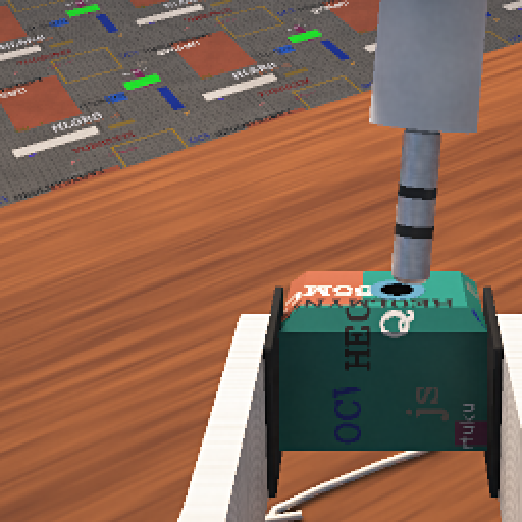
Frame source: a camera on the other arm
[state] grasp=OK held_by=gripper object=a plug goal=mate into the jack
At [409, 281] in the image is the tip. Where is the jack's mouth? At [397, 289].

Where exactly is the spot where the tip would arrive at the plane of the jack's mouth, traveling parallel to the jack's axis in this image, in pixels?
[409, 425]
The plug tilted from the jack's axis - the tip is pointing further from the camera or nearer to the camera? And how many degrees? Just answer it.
8° nearer
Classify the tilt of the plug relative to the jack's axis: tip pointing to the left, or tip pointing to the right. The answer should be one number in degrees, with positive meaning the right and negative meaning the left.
-5
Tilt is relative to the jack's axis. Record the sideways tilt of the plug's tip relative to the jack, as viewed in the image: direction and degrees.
Left, 5°
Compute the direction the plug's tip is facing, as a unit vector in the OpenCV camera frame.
[-0.09, 1.00, -0.04]
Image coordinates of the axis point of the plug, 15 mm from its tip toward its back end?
[424, 116]
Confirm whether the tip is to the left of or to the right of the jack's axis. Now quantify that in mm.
1.3 mm right
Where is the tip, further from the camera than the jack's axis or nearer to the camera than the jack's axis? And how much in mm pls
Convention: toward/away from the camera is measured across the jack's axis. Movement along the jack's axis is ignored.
35.8 mm nearer
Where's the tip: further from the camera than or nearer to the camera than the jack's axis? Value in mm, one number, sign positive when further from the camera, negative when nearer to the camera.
-35.8
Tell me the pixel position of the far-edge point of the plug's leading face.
[409, 279]
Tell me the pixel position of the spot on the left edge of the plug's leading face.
[396, 280]
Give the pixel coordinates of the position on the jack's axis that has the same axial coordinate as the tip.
[397, 182]
